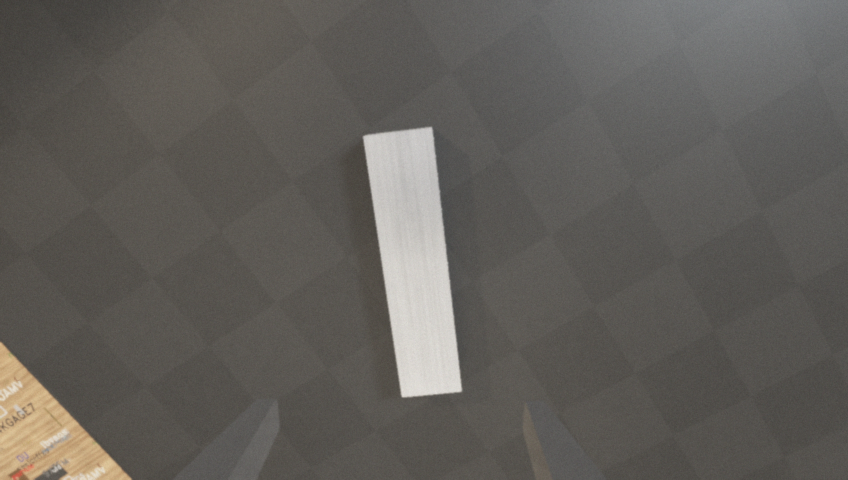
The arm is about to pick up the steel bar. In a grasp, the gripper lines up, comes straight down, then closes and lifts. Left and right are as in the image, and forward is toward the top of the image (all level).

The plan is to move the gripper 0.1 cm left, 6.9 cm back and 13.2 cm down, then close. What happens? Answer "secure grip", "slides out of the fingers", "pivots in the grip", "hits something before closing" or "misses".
pivots in the grip
